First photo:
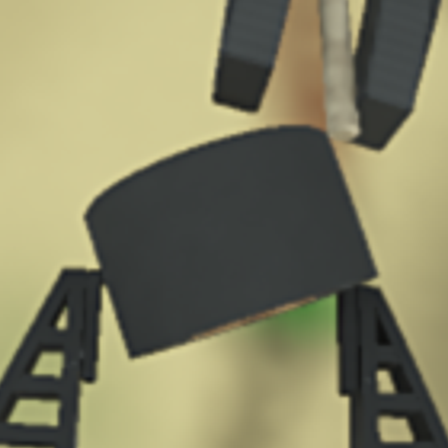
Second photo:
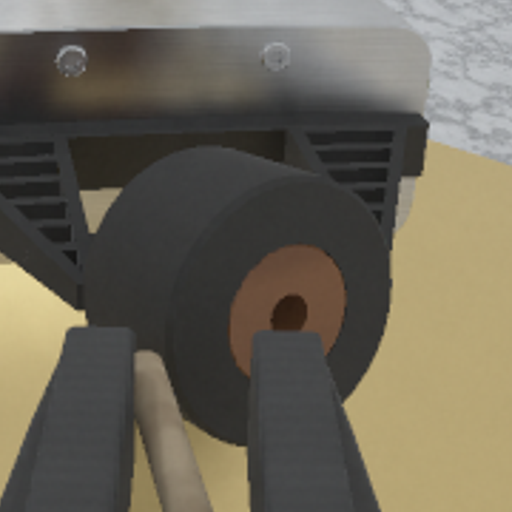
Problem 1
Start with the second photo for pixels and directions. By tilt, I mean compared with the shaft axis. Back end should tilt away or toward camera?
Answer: toward

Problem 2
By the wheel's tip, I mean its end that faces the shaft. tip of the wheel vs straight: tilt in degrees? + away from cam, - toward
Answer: -2°

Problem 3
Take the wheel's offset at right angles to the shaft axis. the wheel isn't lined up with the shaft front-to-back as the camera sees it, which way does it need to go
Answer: forward, toward the camera

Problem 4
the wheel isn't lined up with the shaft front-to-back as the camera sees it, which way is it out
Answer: back, away from the camera

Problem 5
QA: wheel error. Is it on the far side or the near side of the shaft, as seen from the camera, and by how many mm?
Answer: Far side, 7.4 mm

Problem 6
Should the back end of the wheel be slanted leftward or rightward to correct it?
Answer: It should be slanted rightward.

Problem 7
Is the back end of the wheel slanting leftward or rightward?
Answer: It slants leftward.

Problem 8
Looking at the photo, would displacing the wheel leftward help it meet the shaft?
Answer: Yes

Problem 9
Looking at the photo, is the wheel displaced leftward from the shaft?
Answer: No

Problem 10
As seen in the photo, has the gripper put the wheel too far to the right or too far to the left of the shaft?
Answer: It has put it too far to the right.
